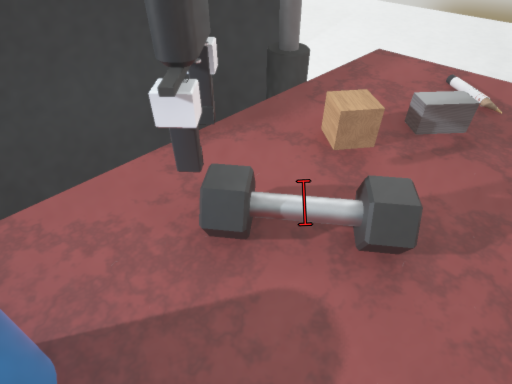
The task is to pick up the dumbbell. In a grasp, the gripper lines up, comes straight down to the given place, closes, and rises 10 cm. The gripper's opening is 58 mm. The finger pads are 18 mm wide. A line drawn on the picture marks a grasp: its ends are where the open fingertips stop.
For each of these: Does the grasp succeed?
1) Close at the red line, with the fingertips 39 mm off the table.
No.
